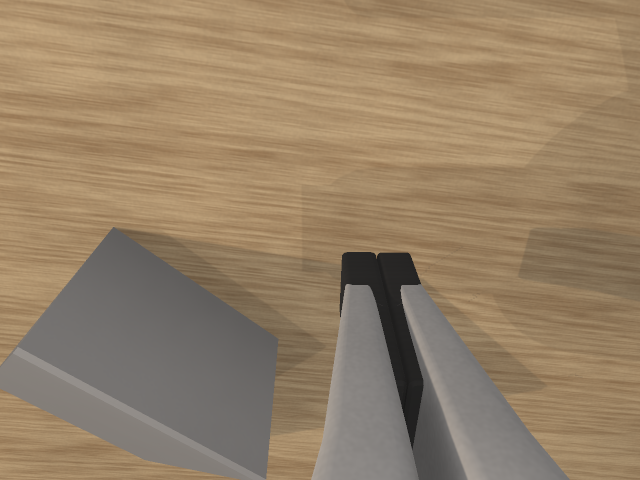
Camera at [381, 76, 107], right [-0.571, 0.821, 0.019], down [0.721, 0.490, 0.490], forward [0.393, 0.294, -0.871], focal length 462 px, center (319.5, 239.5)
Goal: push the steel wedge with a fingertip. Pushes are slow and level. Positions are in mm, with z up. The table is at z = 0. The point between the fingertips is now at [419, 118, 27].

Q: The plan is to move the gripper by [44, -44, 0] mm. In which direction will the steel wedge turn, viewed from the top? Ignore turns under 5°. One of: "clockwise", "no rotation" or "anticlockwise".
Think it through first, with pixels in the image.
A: The push goes from [373, 282] to [91, 327].
In the image, it goes mostly left.
The center of mass is at [135, 376]. Projected to the push's height, it's at [119, 412].
The push's line passes above the center of mass.
Pushing left, above the center of mass, turns it counterclockwise.
Answer: anticlockwise
